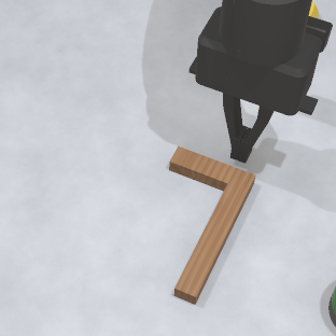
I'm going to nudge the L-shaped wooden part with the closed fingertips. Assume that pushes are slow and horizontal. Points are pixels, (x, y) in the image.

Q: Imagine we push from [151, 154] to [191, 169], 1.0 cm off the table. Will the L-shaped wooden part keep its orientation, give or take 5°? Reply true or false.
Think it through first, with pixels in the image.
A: In the image, it goes mostly right.
The center of mass is at [212, 213].
The push's line passes above the center of mass.
Pushing right, above the center of mass, turns it clockwise.
Answer: false
